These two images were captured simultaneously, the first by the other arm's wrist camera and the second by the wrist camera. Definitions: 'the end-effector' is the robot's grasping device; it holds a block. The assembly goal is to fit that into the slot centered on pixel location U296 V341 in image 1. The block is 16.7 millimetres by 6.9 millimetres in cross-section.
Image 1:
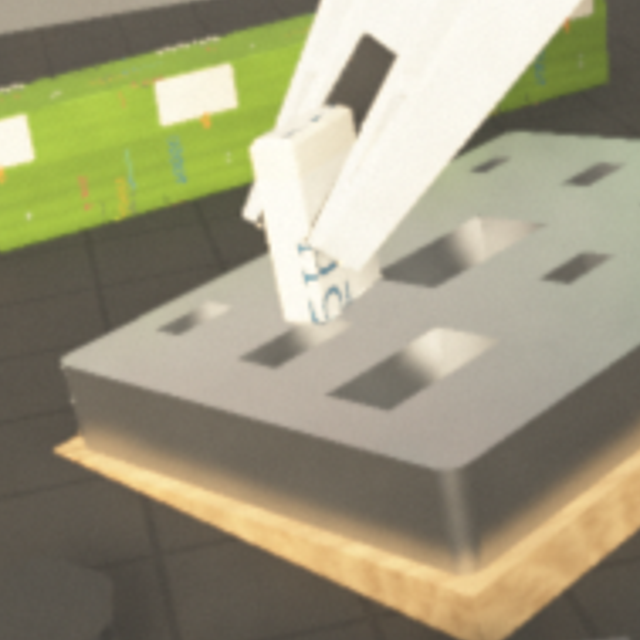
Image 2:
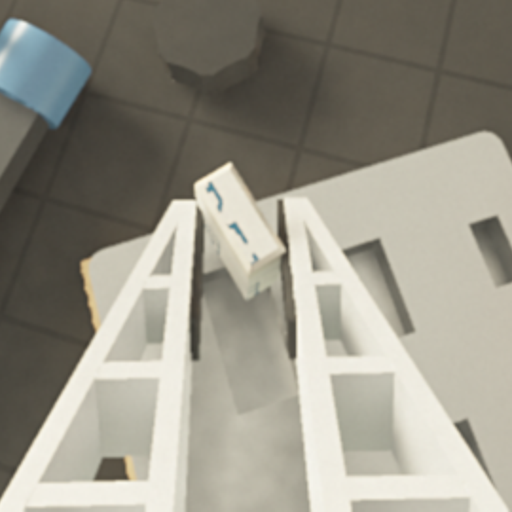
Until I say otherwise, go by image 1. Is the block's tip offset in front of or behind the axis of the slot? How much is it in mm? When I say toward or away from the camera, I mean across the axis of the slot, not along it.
26.9 mm in front
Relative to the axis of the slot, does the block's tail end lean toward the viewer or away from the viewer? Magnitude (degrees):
0°
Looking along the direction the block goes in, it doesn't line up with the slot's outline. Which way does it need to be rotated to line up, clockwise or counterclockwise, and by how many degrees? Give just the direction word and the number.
clockwise 14
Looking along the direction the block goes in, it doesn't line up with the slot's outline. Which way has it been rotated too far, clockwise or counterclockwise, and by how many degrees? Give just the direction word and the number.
counterclockwise 14
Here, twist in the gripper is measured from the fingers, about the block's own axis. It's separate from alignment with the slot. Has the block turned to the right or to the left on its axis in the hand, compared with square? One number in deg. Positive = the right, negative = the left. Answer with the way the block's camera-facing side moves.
30
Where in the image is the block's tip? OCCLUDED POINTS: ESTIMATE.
(335,303)
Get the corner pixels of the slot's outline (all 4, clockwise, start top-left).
(236,359), (315,315), (355,323), (275,368)
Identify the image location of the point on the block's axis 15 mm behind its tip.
(316,208)
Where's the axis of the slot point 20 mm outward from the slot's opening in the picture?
(274,230)
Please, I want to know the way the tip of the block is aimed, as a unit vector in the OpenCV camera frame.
[0.19, 0.91, 0.37]
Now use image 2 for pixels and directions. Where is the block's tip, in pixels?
(238,251)
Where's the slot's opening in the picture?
(375,290)
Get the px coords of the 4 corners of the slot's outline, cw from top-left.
(336,251), (379,237), (416,331), (370,347)
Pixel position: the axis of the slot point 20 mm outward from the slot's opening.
(390,272)
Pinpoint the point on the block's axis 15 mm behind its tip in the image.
(239,233)
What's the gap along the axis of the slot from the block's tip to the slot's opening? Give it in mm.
15.8 mm
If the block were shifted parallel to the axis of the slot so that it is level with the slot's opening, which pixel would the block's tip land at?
(238,267)
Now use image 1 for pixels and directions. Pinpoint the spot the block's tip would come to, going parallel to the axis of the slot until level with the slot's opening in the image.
(352,398)
